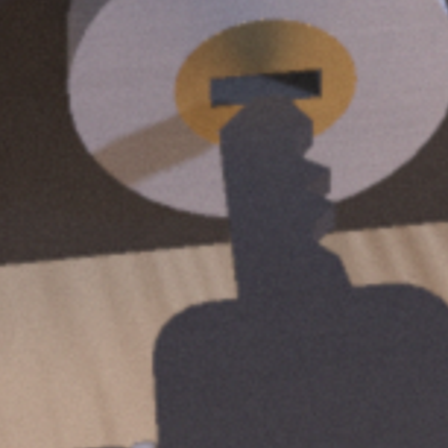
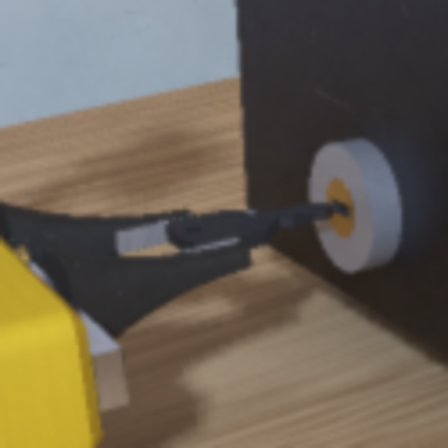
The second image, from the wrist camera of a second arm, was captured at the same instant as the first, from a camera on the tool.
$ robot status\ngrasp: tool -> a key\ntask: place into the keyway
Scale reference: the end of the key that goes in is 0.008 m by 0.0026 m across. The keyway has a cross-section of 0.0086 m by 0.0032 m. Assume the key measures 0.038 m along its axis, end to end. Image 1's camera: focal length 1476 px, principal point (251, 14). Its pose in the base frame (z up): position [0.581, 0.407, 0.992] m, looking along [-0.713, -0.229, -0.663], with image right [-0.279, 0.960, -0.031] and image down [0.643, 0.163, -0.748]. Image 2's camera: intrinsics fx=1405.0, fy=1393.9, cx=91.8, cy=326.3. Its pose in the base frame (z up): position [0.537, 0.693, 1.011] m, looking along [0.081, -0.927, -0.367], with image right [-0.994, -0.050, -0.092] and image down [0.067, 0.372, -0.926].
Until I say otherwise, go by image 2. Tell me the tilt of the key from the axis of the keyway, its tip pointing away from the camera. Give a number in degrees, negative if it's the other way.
0

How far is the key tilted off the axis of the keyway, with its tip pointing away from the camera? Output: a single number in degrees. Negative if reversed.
0
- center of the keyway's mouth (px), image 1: (265, 87)
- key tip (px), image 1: (269, 108)
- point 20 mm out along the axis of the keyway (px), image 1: (298, 298)
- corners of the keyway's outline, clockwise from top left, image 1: (208, 77), (321, 67), (321, 97), (210, 107)
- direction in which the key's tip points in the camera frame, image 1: [-0.10, -0.66, 0.74]
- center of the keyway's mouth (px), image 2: (340, 208)
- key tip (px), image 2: (331, 209)
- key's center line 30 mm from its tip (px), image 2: (210, 234)
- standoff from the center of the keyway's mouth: 2.3 mm
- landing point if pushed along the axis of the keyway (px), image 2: (340, 207)
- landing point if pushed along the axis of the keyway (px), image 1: (265, 86)
